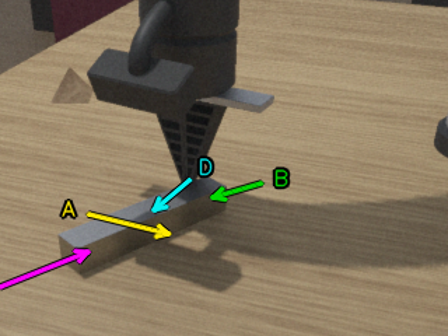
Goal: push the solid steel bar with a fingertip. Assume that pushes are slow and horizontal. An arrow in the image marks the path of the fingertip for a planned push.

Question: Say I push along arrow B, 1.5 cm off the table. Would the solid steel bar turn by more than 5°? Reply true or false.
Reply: false

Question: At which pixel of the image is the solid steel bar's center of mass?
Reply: [148, 221]

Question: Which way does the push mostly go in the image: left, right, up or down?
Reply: left

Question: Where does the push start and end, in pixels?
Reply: From [261, 183] to [213, 197]
